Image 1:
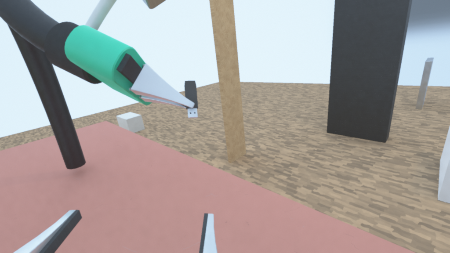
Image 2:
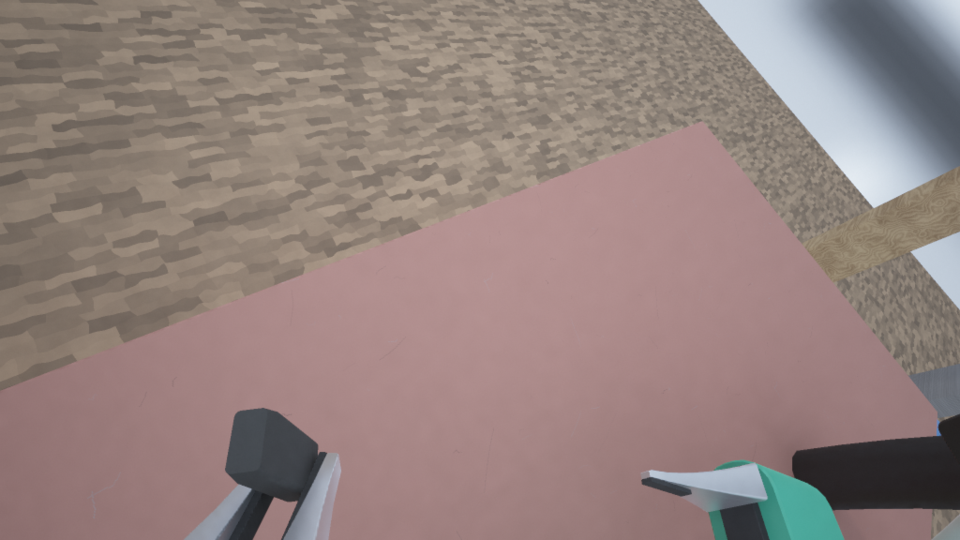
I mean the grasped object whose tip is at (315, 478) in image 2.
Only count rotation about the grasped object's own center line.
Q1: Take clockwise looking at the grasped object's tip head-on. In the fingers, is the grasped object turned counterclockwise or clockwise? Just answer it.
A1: Clockwise

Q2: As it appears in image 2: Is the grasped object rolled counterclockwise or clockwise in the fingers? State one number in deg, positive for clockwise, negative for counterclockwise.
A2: -9
